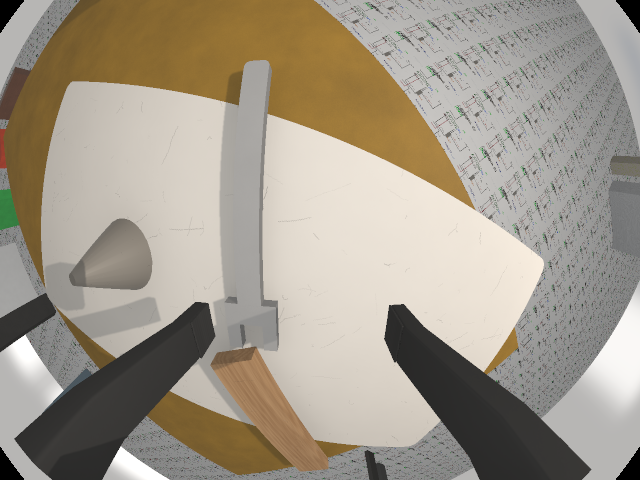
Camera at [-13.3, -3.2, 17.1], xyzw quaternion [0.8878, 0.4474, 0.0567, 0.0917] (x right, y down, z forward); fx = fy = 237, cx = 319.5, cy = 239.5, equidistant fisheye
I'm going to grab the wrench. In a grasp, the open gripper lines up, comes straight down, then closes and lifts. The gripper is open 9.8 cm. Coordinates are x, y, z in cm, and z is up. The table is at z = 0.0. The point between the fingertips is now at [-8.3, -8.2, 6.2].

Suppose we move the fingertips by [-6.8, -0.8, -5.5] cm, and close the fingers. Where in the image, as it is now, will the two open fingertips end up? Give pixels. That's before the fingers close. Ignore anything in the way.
[180, 220] and [303, 218]

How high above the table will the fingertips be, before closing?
0.7 cm

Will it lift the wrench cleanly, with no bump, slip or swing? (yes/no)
yes
